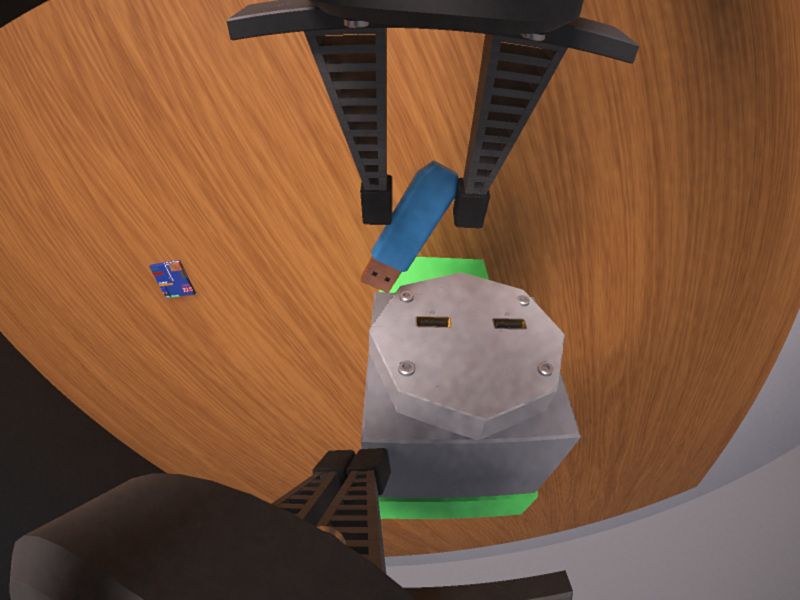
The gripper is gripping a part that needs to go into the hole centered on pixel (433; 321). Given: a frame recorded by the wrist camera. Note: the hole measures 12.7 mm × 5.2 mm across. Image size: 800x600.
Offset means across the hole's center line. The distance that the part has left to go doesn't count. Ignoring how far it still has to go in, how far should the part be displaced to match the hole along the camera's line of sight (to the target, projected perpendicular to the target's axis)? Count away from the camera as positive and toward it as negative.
-9.8 mm
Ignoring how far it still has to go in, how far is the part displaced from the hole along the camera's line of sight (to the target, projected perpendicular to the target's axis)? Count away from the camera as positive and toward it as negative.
+9.8 mm
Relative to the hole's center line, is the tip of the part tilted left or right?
Left
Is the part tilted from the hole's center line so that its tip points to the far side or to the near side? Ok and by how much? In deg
Near side, 5.7 deg
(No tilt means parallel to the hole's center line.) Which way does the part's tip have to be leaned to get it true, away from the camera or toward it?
Away
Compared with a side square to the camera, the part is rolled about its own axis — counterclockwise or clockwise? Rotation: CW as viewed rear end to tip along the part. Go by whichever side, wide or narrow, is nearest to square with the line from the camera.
Counterclockwise
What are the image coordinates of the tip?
(374, 284)
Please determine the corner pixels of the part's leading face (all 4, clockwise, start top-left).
(361, 275), (388, 287), (388, 294), (360, 281)
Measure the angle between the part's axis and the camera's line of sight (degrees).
59.0 deg
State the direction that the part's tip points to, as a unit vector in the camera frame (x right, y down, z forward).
[-0.47, 0.71, 0.51]
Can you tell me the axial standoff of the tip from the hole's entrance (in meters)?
0.0089 m
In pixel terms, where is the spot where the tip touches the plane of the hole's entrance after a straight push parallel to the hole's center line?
(374, 302)
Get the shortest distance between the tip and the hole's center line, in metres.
0.0251 m
